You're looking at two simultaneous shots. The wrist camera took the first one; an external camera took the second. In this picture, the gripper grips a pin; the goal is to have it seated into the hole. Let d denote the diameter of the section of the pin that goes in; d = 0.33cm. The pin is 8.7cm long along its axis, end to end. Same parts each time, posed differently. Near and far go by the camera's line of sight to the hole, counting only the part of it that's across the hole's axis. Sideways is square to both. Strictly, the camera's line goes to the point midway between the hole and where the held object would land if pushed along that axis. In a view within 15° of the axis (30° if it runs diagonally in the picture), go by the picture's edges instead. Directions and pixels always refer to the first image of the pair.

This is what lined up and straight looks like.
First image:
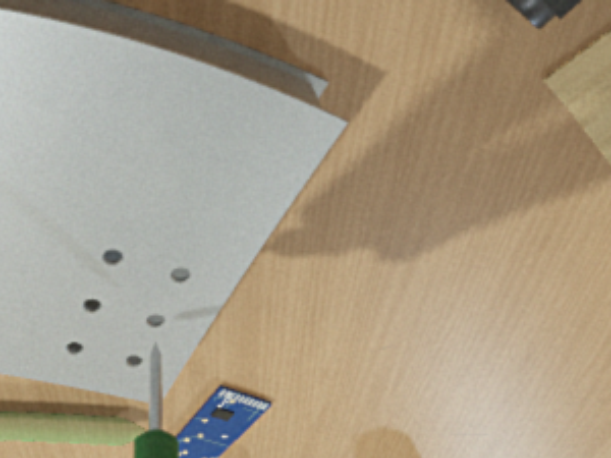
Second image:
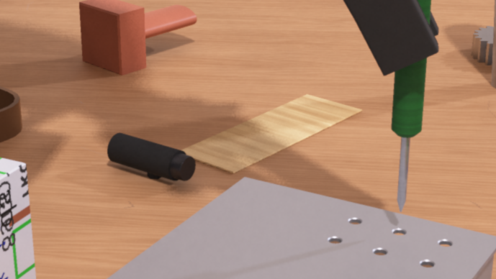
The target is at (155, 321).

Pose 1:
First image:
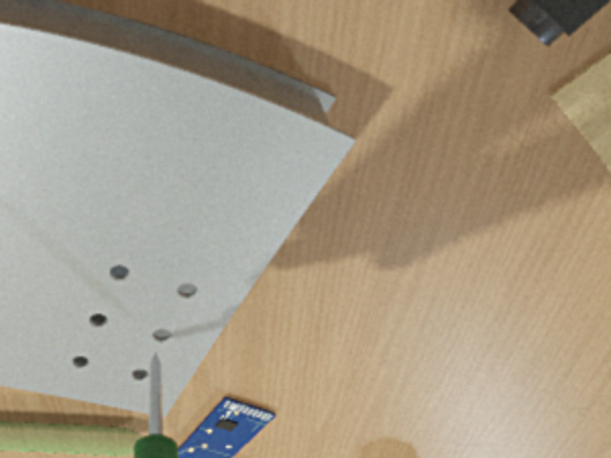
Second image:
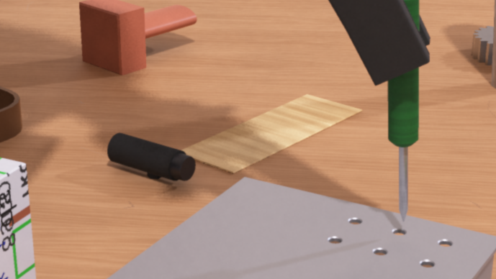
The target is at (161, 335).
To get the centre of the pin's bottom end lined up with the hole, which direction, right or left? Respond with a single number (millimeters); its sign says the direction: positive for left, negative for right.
-1.7

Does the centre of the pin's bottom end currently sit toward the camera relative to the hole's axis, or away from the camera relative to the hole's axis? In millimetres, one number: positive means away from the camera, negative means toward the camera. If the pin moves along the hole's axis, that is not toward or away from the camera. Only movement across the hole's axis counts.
1.2

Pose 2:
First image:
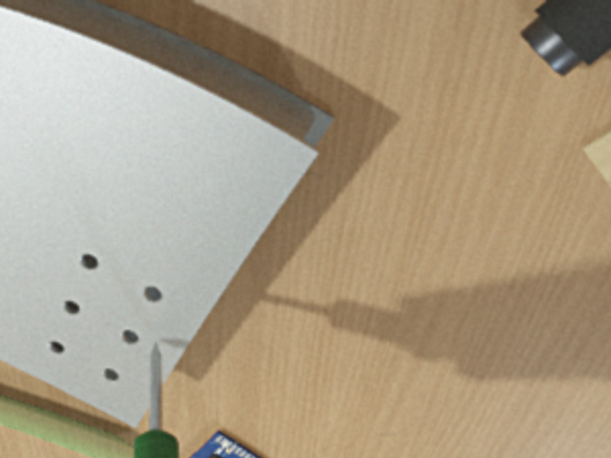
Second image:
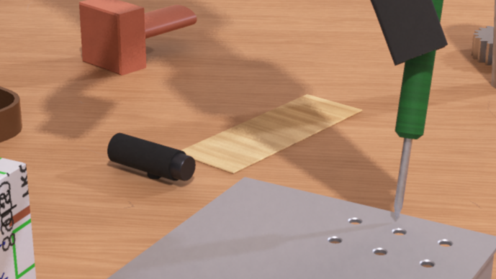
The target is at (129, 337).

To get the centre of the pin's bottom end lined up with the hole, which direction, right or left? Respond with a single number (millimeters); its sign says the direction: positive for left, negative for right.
6.6

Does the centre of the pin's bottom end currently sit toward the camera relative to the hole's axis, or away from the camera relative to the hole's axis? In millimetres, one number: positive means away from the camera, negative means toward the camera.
-4.2

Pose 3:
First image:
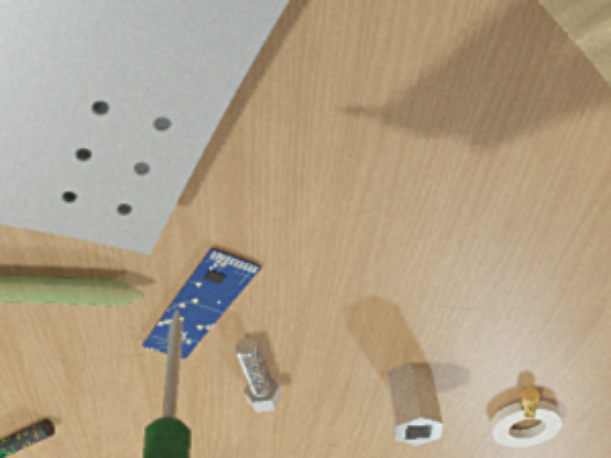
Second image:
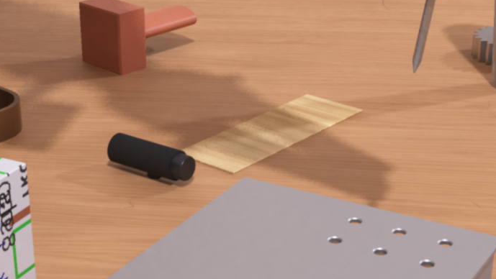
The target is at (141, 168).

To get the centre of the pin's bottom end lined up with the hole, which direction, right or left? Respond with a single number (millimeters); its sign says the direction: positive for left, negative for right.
10.9

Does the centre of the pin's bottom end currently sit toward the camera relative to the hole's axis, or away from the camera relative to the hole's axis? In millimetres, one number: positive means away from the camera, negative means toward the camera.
0.8

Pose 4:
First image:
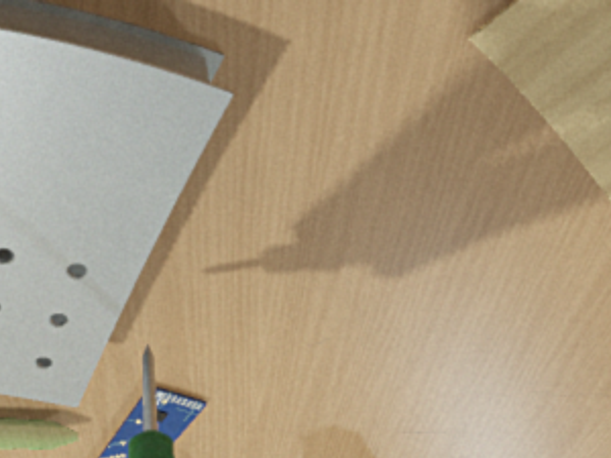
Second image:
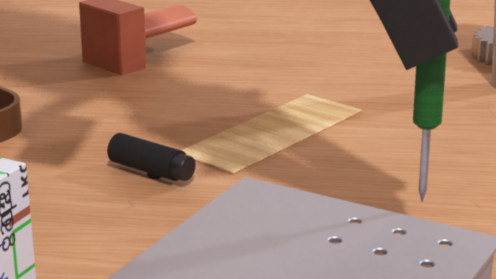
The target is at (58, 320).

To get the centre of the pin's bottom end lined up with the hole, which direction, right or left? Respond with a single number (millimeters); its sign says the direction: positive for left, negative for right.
23.4

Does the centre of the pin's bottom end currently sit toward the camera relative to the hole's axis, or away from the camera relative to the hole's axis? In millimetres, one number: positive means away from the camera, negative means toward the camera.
5.3

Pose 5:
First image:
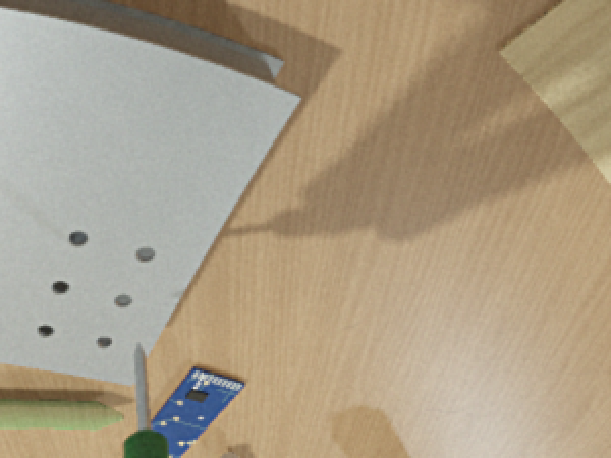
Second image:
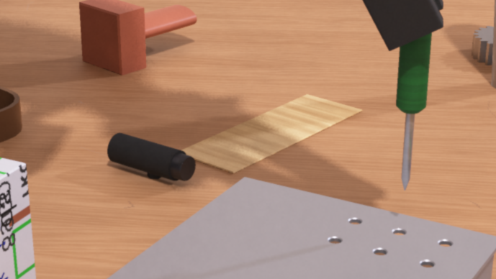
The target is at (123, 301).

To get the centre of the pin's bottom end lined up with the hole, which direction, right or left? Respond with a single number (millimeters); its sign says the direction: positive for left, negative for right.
4.0

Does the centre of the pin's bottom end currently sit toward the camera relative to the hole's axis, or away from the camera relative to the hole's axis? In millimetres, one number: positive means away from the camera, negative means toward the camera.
0.8
